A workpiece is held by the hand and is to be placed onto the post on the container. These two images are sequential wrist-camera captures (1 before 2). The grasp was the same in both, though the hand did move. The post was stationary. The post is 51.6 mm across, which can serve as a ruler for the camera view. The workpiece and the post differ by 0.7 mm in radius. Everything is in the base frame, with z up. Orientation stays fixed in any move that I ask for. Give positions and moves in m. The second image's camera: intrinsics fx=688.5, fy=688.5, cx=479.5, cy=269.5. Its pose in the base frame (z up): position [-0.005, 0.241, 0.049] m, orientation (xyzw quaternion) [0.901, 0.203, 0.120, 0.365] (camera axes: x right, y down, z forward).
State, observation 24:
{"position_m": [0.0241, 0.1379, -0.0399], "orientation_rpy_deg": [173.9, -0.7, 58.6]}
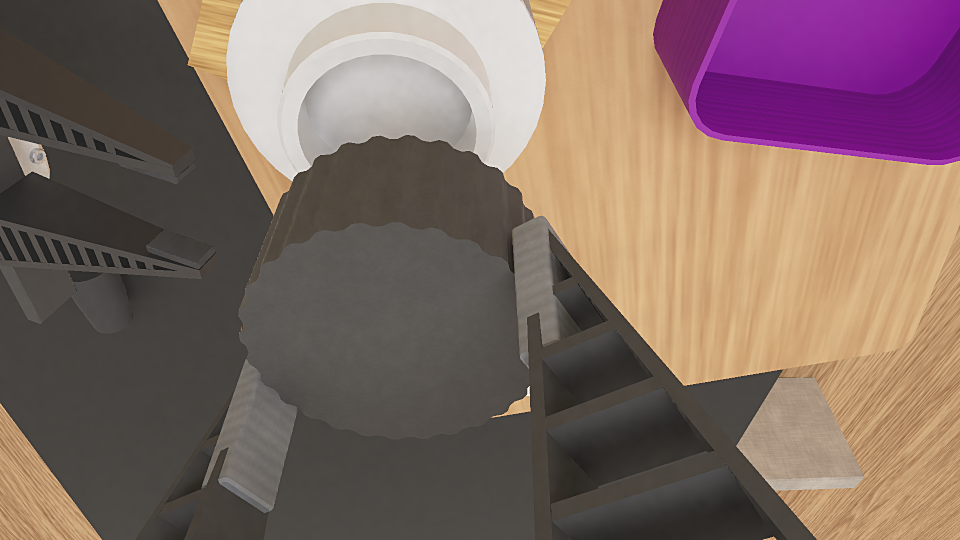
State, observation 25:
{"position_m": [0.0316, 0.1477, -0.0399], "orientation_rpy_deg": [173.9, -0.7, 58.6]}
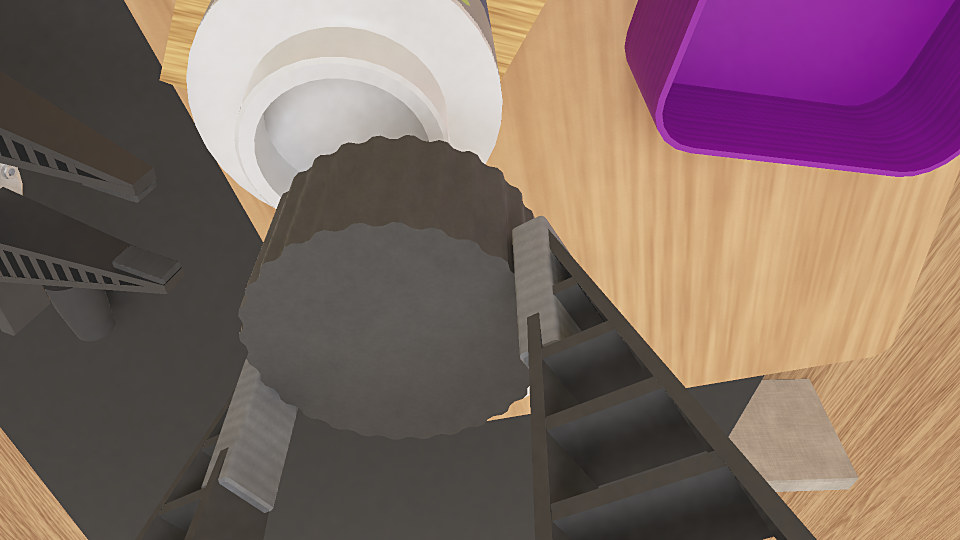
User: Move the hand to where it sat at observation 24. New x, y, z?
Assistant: [0.0241, 0.1379, -0.0399]
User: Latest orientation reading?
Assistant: [173.9, -0.7, 58.6]
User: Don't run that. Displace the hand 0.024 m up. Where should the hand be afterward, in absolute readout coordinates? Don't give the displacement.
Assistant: [0.0316, 0.1477, -0.0159]
